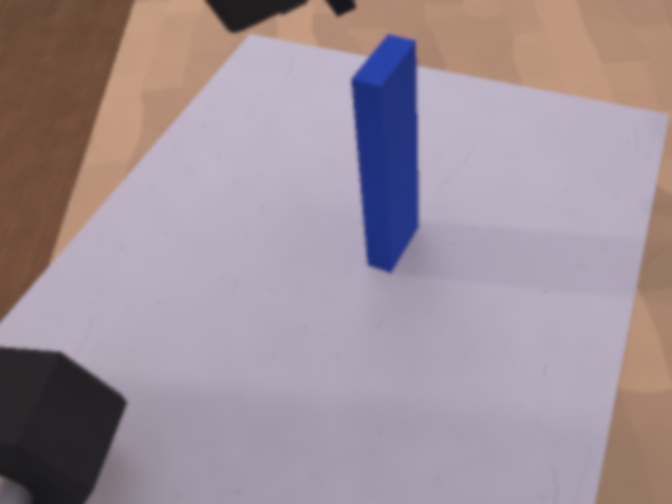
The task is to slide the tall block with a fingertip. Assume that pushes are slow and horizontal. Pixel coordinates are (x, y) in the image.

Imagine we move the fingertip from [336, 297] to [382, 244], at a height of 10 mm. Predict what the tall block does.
It slides along with almost no turn.
